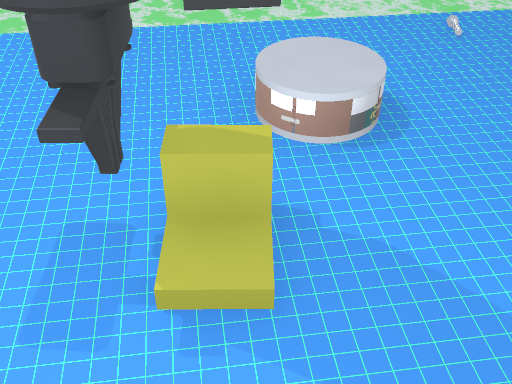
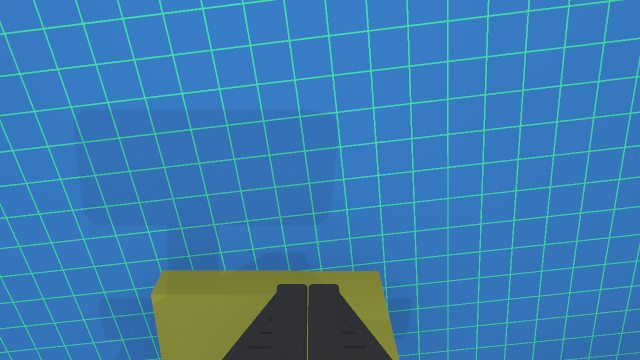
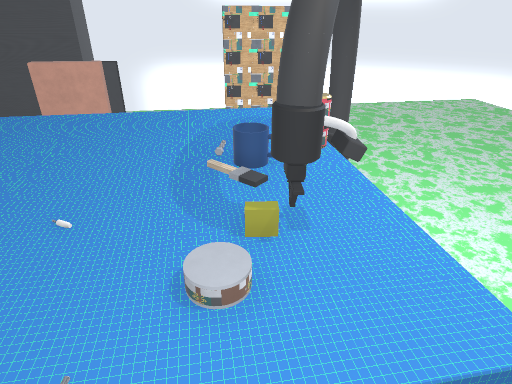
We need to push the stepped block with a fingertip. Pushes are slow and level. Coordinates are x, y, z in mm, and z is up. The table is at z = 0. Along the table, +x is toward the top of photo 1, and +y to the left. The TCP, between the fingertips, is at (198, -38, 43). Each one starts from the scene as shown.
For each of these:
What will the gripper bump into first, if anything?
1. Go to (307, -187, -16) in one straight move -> The stepped block
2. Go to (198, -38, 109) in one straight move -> Nothing
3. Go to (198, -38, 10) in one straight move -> Nothing
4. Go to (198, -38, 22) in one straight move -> Nothing
